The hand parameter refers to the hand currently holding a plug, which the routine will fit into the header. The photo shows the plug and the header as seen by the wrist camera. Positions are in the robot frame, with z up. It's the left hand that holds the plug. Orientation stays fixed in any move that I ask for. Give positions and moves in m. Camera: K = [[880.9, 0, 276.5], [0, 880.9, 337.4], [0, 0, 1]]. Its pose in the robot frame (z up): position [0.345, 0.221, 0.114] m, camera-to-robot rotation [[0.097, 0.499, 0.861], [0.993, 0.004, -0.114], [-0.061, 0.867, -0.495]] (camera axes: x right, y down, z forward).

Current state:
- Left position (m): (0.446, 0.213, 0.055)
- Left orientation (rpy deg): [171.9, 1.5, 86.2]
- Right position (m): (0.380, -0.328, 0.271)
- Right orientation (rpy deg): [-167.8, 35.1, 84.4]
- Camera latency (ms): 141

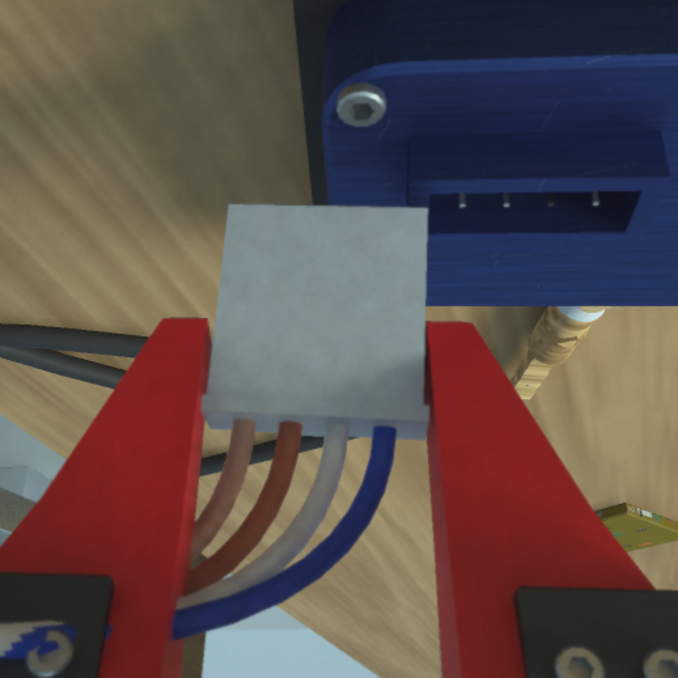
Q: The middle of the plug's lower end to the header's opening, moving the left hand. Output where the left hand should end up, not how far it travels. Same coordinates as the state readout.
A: (0.447, 0.241, 0.054)

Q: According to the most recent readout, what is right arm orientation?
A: [-167.8, 35.1, 84.4]
